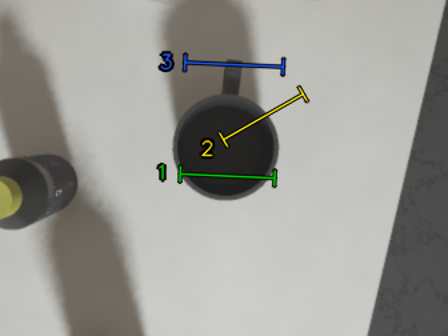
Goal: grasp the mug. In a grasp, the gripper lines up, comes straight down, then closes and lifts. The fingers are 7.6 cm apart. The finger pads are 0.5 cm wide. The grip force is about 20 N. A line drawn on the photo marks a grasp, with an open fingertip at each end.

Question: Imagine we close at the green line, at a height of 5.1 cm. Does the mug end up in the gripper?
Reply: No
